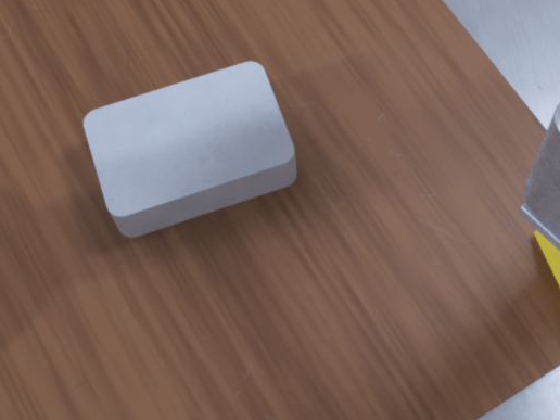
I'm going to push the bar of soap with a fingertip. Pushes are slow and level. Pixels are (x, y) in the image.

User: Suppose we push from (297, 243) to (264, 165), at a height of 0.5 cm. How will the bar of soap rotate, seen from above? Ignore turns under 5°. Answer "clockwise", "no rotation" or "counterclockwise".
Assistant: counterclockwise
